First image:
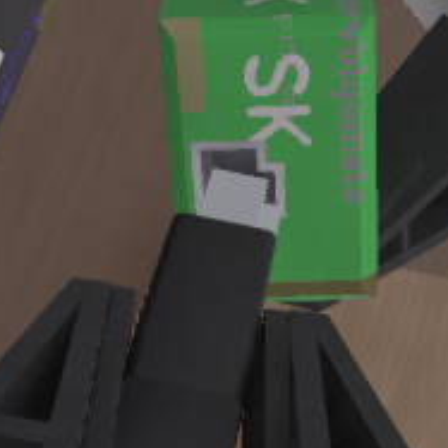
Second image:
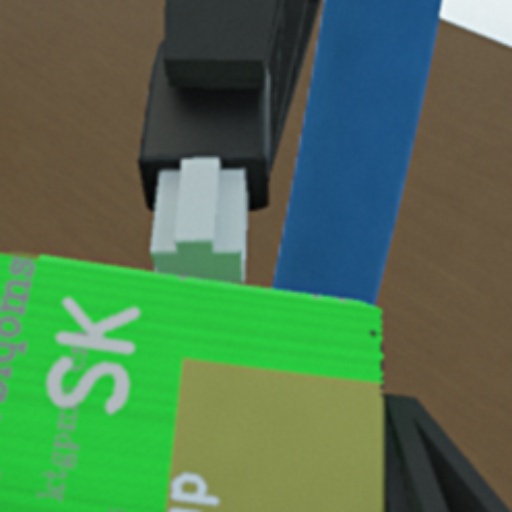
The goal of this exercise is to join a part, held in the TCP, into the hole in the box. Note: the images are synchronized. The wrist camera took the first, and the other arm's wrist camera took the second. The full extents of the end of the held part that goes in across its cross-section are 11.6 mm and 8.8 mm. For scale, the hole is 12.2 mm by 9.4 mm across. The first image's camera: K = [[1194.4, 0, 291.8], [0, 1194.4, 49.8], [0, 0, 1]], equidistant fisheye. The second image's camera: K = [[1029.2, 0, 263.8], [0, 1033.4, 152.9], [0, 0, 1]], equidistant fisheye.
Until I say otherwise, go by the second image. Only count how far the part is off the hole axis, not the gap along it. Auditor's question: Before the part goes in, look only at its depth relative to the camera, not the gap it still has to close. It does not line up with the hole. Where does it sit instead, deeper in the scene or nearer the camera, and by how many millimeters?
Nearer the camera, 1.1 mm
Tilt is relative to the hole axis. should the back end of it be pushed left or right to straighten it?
right
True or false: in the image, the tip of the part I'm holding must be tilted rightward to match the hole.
False
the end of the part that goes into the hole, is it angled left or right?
right
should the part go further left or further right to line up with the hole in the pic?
further left
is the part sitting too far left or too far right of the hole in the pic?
too far right
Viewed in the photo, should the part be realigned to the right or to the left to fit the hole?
Left
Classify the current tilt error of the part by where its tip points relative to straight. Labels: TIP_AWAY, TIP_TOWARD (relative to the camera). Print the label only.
TIP_TOWARD
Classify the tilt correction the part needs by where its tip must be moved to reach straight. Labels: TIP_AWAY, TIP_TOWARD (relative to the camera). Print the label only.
TIP_AWAY
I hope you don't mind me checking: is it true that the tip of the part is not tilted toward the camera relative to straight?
No
